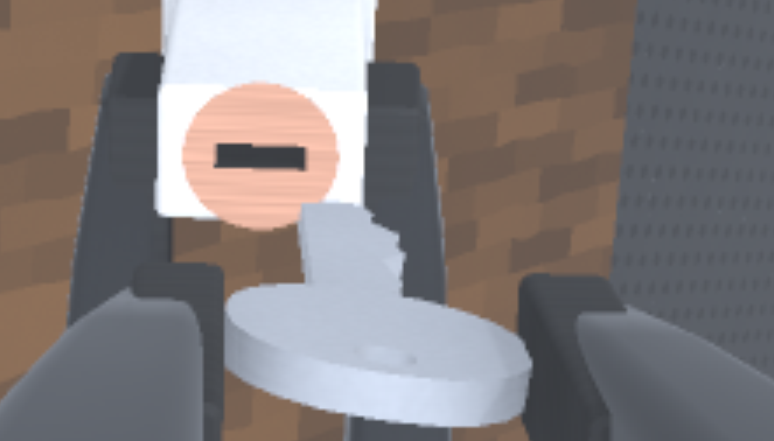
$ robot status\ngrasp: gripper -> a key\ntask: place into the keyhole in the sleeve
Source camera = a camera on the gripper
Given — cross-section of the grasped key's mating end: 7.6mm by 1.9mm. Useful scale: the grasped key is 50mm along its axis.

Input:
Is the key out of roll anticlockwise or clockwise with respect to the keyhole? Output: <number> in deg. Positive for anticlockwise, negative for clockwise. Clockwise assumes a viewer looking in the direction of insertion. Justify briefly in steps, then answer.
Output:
Across its tip, its midline runs from [330, 212] to [358, 216]
Matched to the keyhole, that would run from [330, 213] to [358, 214]
So it's rolled about 7° clockwise
So: -7
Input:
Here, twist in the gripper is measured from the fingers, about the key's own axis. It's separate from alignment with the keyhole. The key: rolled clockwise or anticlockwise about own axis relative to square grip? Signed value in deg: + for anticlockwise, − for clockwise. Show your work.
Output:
Across its tip, its midline runs from [330, 212] to [358, 216]
Square in the fingers, that would run from [330, 213] to [358, 214]
So it's rolled about 7° clockwise
So: -7
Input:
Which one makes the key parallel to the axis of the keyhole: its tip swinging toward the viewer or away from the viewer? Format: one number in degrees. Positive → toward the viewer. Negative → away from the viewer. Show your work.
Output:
If it were straight, the key would be seen about 23° from end-on
It's seen about 13° from end-on
Its rear end leans 23 - 13 = 10° toward the viewer, so its tip points away from the viewer
So: +10
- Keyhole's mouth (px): [260, 156]
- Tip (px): [344, 214]
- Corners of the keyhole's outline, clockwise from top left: [215, 142], [306, 146], [305, 170], [214, 167]
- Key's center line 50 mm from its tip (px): [384, 394]
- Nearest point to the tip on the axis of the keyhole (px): [257, 210]
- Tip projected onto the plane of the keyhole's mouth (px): [343, 159]
